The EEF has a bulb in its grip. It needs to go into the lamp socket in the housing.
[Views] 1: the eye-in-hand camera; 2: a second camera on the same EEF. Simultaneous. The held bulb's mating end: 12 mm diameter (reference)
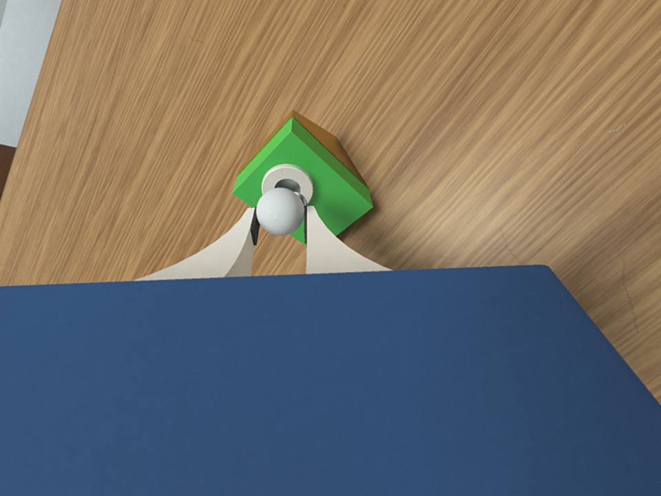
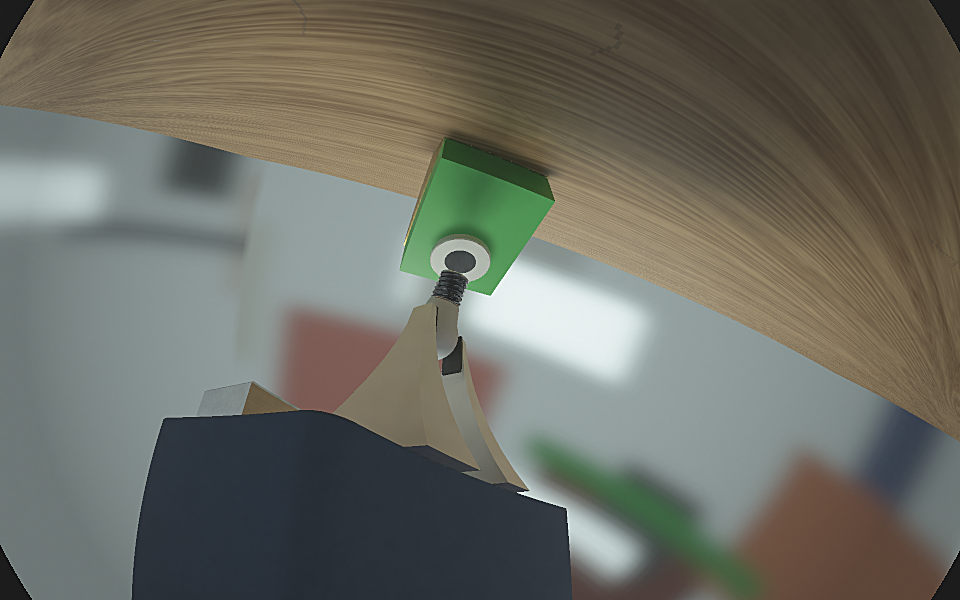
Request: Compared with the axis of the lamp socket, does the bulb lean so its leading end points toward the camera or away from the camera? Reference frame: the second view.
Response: Toward
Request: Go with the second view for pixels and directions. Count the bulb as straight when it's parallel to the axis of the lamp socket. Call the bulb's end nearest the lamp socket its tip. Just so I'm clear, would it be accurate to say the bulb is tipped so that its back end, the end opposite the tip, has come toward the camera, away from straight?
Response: No
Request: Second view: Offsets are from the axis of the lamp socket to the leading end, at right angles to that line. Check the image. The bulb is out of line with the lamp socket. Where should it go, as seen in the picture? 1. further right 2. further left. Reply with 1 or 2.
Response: 1
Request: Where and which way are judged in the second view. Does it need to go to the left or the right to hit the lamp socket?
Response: right
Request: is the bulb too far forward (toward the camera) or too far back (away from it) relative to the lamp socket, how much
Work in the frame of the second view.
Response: too far forward, 3.9 mm
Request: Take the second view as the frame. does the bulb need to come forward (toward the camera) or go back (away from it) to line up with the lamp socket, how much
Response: back, 3.9 mm
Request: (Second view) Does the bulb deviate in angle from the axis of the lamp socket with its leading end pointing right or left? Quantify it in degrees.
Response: Right, 17°
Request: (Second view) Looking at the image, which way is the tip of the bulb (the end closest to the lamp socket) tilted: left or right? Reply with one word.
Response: right
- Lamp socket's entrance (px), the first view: (287, 190)
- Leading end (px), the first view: (295, 204)
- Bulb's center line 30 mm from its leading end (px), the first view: (276, 213)
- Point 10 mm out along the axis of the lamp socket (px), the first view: (286, 201)
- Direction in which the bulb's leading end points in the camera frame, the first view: [0.14, -0.25, 0.96]
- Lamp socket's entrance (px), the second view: (460, 262)
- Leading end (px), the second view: (455, 276)
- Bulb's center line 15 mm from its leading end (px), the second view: (441, 311)
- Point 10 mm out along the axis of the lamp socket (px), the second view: (459, 279)
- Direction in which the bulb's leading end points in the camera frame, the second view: [0.32, -0.90, 0.30]
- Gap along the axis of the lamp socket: 12.4 mm
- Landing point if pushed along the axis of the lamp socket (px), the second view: (456, 255)
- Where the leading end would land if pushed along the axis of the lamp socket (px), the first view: (296, 190)
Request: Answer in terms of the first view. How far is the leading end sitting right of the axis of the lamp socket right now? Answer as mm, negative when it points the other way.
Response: 4.2
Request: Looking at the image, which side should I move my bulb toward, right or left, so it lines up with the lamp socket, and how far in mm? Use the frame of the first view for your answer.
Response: Left, 4.2 mm
